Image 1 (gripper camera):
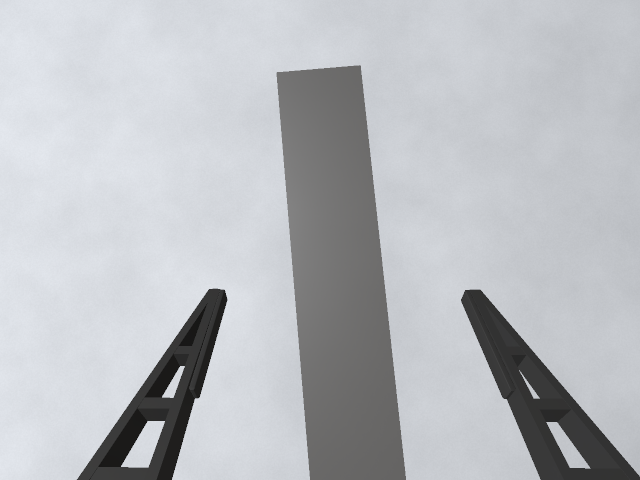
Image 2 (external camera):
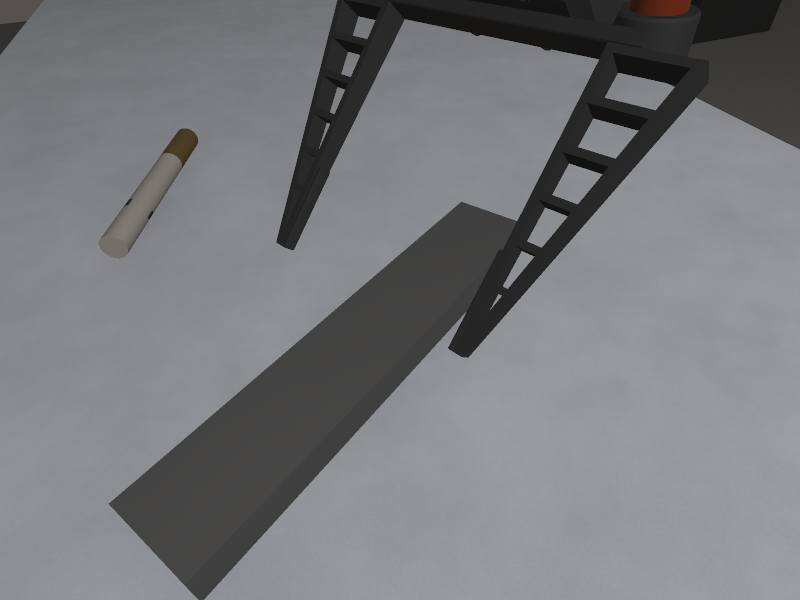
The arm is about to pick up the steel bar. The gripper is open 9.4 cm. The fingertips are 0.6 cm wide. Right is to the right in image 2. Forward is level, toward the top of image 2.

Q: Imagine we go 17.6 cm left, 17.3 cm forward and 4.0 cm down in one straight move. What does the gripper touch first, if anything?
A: The marker
